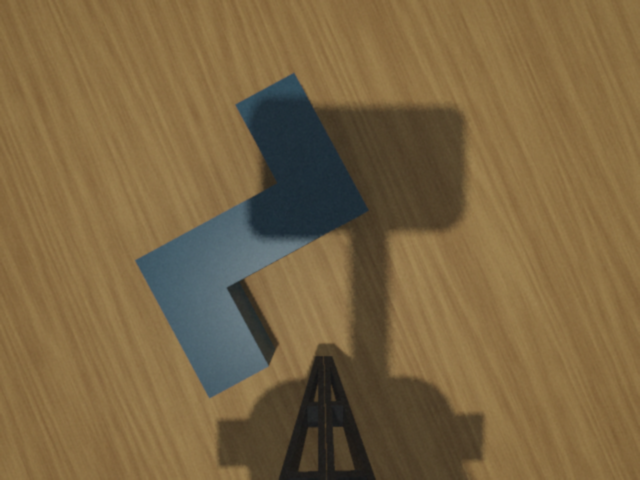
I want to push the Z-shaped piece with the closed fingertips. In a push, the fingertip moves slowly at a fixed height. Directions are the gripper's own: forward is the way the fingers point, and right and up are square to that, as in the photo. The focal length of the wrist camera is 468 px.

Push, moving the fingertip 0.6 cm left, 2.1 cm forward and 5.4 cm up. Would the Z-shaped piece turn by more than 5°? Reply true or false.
true
